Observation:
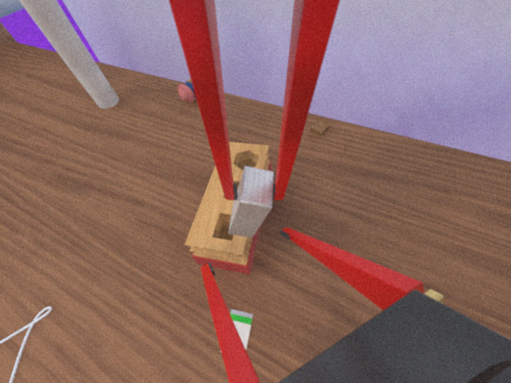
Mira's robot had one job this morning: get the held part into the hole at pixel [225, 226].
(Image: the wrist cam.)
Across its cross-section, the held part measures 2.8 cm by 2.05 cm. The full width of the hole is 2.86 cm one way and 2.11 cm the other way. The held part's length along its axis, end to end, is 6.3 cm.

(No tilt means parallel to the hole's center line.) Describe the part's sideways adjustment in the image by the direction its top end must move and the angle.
Left, 14°
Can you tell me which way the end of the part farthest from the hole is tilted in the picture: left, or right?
Right
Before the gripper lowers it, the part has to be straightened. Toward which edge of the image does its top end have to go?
Left
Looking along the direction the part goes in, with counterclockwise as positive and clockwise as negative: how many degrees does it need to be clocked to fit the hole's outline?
-7°
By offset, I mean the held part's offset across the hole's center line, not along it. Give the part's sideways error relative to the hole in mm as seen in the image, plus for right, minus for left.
+15.8 mm
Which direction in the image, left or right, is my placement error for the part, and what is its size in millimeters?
Right, 15.8 mm
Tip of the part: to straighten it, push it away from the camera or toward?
Toward
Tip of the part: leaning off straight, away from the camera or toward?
Away
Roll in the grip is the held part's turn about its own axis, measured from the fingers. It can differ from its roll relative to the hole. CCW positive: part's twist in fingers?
-5°
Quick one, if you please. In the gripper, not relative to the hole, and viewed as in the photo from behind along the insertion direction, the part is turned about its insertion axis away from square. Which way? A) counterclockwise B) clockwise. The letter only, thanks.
B
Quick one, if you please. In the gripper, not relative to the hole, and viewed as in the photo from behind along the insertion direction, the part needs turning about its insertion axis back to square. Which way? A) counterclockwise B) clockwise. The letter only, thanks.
A
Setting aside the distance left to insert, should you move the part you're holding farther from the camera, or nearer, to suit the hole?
Farther
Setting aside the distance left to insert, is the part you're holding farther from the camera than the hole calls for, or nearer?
Nearer
